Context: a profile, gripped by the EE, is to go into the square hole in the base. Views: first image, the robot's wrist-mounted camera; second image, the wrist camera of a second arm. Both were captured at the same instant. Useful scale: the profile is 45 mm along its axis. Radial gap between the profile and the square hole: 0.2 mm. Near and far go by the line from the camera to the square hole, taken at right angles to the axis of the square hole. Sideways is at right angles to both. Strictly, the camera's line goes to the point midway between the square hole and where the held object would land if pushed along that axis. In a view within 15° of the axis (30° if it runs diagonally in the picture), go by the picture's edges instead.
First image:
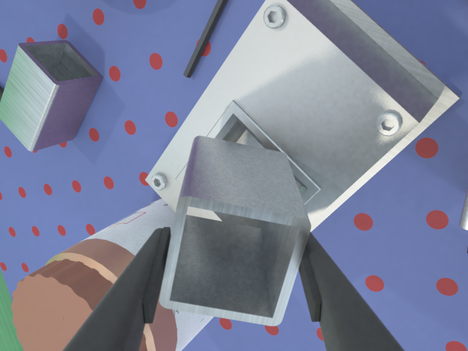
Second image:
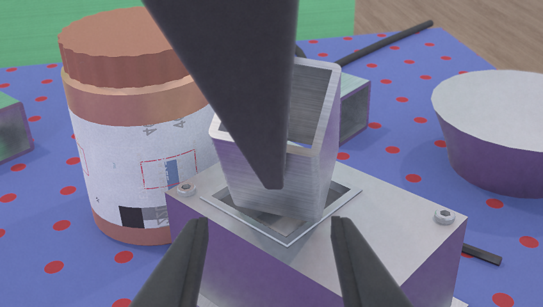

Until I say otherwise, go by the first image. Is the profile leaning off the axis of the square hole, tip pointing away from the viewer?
Yes
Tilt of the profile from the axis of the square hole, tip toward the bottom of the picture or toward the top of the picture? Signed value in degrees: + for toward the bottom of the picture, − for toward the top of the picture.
-20
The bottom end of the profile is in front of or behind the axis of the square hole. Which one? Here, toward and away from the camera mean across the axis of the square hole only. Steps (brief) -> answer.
The first image: tip at (231, 187), square hole at (240, 183)
The second image: tip at (286, 174), square hole at (281, 192)
Let g be the gap along the axis, d the offset away from the first image's camera, and s the offset downward in the first image
s ≈ -0.6 mm
In the first image it looks 3.1 mm out along the axis: 0.58 g + 0.82 d = 3.1
In the second image it looks 6.2 mm out along the axis: 0.82 g + 0.47 d - 0.33 s = 6.2
Solving: g = 8.7 mm, d = -2.3 mm
Answer: In front
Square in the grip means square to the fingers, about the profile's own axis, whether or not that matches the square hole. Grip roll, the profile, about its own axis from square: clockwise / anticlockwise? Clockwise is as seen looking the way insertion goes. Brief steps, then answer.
Across its tip, its midline runs from (185, 178) to (277, 196)
Square in the fingers, that would run from (185, 187) to (278, 187)
So it's rolled about 12° clockwise
Answer: Clockwise
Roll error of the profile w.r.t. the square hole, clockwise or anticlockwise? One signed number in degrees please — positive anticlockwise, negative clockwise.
25
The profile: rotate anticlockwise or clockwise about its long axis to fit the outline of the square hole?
Clockwise
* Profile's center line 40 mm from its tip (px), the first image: (232, 253)
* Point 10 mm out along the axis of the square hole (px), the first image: (225, 193)
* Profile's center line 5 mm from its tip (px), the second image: (285, 167)
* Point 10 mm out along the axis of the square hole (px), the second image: (280, 168)
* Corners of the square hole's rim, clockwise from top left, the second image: (219, 195), (277, 159), (343, 189), (285, 231)
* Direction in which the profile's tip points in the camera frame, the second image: [0.08, 0.48, 0.87]
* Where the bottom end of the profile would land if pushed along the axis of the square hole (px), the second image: (286, 195)
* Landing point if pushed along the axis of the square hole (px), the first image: (244, 179)
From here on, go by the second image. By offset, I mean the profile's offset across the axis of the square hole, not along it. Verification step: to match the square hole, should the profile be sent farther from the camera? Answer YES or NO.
YES
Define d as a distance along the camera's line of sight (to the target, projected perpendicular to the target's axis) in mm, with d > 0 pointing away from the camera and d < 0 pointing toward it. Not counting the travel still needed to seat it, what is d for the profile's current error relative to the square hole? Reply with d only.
-1.6
